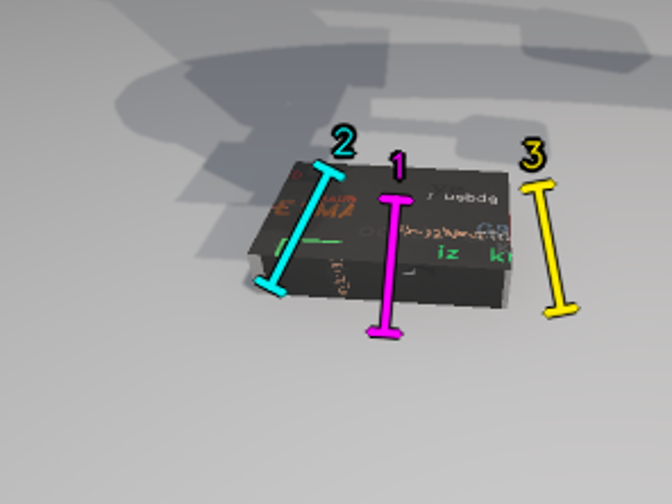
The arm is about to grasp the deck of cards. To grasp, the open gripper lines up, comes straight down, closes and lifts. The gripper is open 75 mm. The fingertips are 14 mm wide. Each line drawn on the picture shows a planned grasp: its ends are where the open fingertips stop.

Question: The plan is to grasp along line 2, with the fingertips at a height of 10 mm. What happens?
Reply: It's held firmly, and lifts cleanly.
